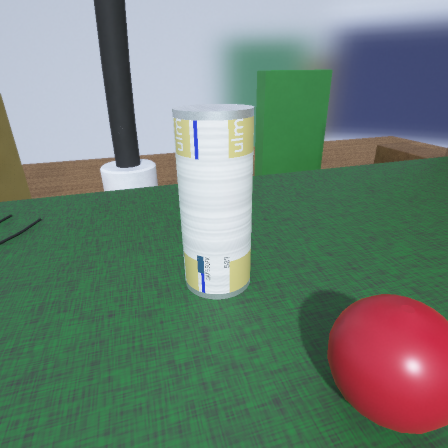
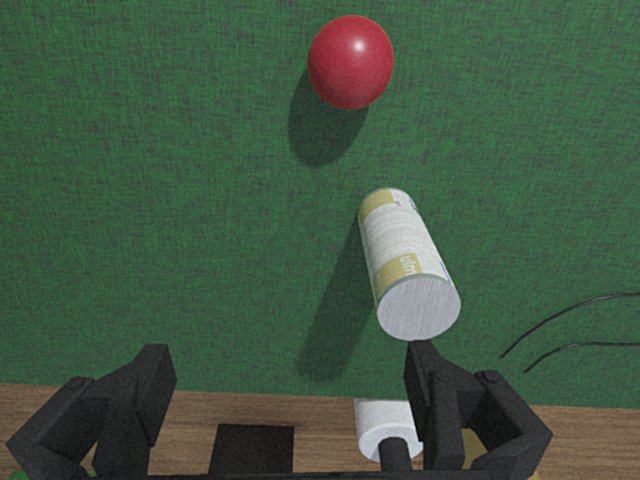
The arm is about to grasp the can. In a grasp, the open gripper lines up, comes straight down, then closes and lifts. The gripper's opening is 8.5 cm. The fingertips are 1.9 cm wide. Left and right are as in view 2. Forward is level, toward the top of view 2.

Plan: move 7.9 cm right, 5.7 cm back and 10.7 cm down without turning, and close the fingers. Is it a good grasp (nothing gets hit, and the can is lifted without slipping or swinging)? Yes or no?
Yes

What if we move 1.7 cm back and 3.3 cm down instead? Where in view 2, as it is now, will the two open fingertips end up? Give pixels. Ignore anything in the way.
[201, 332] and [387, 329]

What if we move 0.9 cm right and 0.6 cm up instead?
[193, 374] and [433, 370]

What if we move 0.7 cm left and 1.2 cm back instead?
[160, 384] and [383, 380]

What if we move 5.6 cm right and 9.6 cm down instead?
[320, 229] and [468, 227]
